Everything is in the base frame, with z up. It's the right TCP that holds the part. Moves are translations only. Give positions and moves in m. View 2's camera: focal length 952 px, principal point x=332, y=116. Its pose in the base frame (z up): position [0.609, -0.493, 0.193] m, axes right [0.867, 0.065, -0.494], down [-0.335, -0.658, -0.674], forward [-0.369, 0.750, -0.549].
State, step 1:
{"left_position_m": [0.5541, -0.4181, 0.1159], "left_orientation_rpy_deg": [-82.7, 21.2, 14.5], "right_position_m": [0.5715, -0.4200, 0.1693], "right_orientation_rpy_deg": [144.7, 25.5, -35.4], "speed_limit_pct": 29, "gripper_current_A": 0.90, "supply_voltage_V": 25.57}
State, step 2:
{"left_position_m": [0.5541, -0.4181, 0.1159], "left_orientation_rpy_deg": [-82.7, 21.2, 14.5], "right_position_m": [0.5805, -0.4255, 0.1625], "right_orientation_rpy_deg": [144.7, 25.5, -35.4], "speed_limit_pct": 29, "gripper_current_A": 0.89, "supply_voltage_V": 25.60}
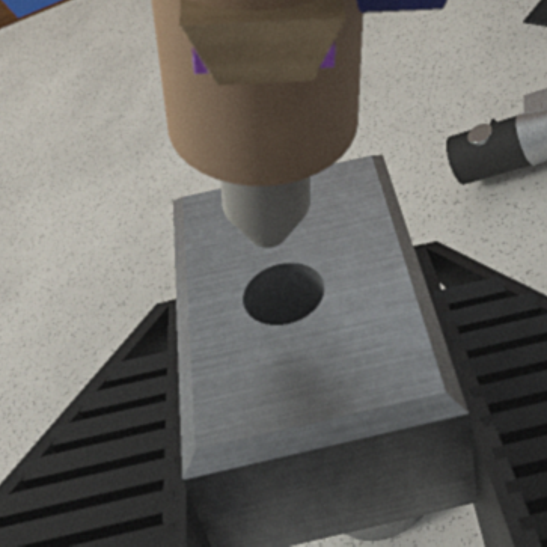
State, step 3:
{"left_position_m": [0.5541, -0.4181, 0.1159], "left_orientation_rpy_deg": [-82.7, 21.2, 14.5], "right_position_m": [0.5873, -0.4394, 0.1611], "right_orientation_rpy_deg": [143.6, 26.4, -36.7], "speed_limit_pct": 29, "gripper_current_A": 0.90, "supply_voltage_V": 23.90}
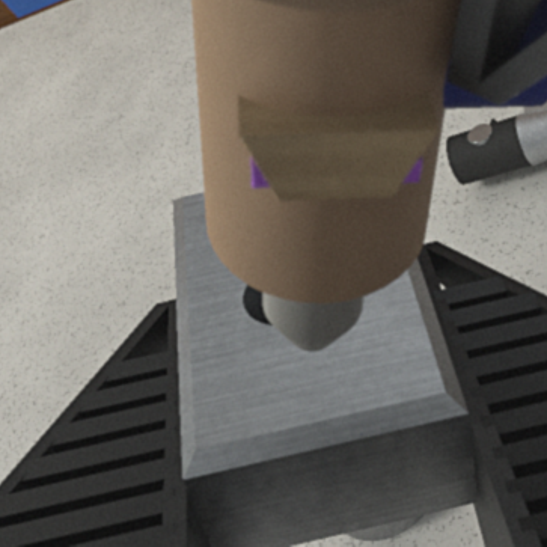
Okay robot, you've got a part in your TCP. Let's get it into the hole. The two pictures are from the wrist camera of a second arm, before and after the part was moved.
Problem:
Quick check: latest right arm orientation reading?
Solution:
[143.6, 26.4, -36.7]
